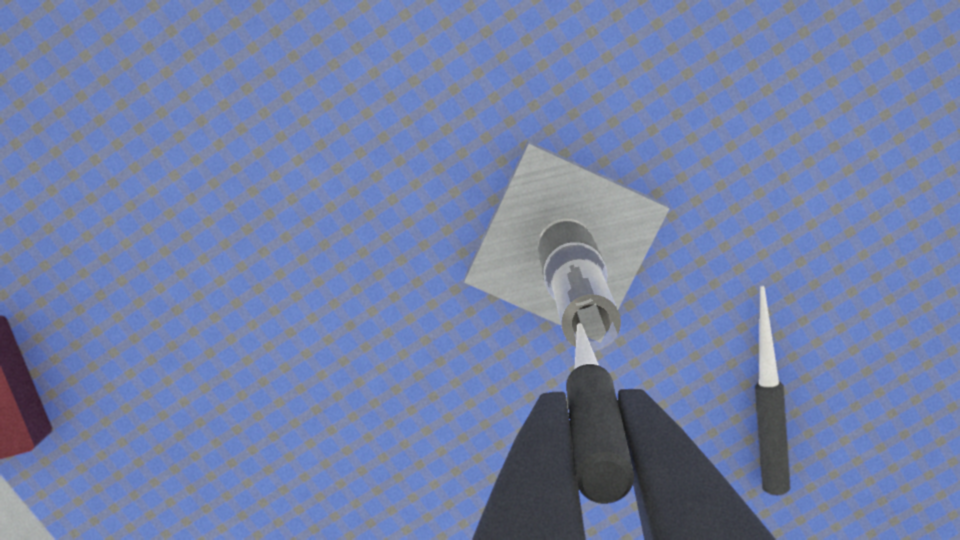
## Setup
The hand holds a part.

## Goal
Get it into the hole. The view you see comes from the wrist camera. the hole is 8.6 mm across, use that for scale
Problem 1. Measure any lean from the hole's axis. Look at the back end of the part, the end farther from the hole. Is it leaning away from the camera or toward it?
Away

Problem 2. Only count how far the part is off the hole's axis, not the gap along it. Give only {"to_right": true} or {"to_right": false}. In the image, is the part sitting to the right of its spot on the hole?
{"to_right": false}

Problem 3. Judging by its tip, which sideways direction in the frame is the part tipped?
Right

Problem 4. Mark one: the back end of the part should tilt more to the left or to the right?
right
